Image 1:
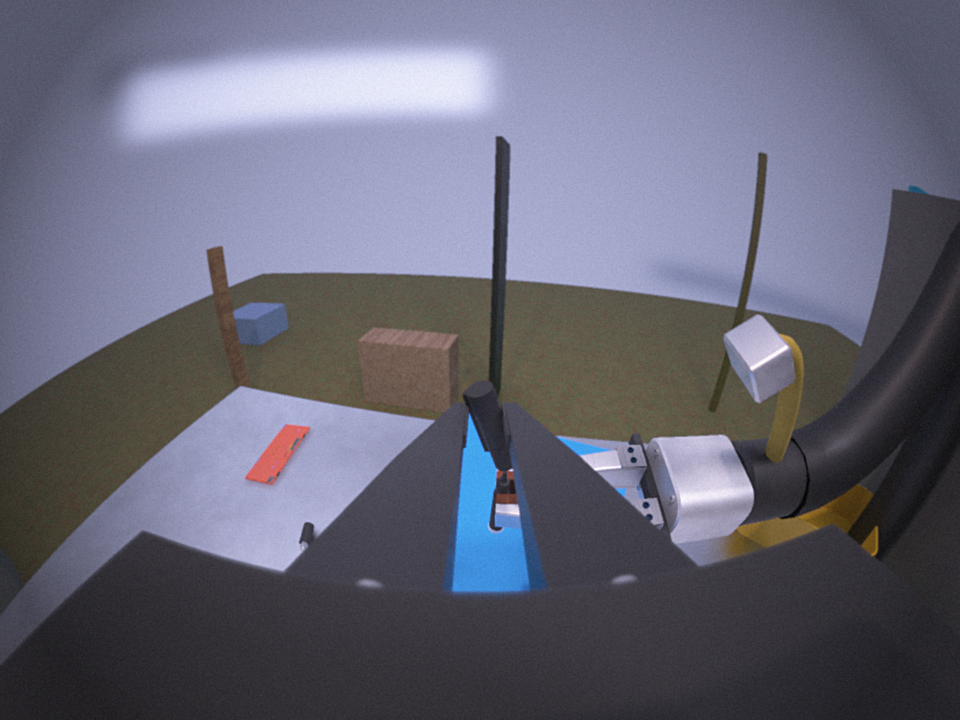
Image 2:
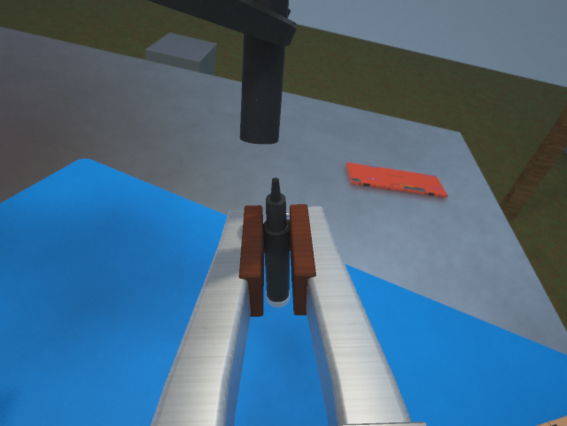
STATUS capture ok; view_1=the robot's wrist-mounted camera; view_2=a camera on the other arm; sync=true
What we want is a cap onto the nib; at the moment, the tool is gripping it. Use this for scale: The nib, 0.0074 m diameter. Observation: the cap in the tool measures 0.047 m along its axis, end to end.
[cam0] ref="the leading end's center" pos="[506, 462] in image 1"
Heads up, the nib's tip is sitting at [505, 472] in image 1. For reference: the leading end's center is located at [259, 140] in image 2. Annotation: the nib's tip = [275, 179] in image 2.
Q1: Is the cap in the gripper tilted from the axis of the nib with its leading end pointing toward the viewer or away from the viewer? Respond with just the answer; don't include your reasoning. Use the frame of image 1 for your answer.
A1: toward
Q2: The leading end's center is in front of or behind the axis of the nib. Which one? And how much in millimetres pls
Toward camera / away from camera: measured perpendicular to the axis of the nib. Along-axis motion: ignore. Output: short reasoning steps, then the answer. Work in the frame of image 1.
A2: Image 1: leading end at [506, 462], nib at [505, 472]
Image 2: leading end at [259, 140], nib at [275, 179]
Let g be the gap along the axis, d the offset away from image 1's camera, and s the offset to the right in image 1
s ≈ -0.2 mm
In image 1 it looks 4.7 mm out along the axis: 0.6 g + 0.8 d = 4.7
In image 2 it looks 11.8 mm out along the axis: 0.81 g - 0.08 d - 0.59 s = 11.8
Solving: g = 14.0 mm, d = -4.6 mm
Answer: 4.6 mm in front
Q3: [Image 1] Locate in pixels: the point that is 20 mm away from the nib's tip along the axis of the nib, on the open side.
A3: [508, 448]
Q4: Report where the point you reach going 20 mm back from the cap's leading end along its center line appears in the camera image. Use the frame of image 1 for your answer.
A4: [495, 434]
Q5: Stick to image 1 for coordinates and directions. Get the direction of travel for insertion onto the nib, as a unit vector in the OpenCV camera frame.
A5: [-0.05, 0.80, 0.60]
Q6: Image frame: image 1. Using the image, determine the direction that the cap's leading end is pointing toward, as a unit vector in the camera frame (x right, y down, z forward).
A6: [0.28, 0.83, 0.48]
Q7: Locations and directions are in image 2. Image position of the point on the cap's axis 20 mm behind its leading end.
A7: [263, 69]
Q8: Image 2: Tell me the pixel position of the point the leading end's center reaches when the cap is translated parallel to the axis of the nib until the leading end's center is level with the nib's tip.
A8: [261, 178]
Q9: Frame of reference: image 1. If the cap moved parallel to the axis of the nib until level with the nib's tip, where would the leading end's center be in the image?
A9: [503, 479]
